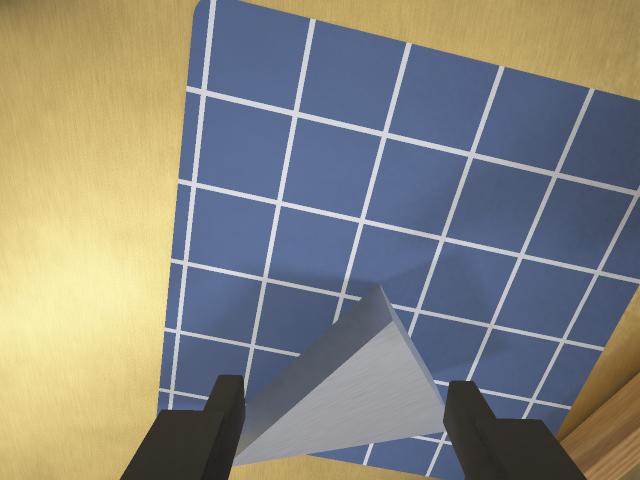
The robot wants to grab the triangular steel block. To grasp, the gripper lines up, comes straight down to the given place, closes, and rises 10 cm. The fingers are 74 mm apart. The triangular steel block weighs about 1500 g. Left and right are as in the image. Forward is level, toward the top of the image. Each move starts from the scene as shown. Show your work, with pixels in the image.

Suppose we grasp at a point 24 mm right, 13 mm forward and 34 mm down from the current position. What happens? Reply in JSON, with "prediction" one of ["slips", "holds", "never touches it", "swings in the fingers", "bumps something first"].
Open fingertips: (311, 316) and (473, 320)
Their height above the table: 46 mm
Way in: clear.
Between the pads: nothing. They close 3 mm short of it.
Answer: {"prediction": "never touches it"}

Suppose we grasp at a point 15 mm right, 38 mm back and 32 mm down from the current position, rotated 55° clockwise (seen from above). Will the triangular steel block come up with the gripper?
Open fingertips: (328, 359) and (405, 460)
Their height above the table: 48 mm
Way in: clear.
Between the pads: nothing. They close 6 mm short of it.
Answer: No

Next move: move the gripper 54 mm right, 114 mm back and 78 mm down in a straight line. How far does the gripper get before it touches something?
Path of the gripper's tip: (344, 398) to (411, 447)
Height above the table: 80 mm to 2 mm
After 72 mm, a finger hits the triangular steel block at (315, 414).
Answer: About 72 mm
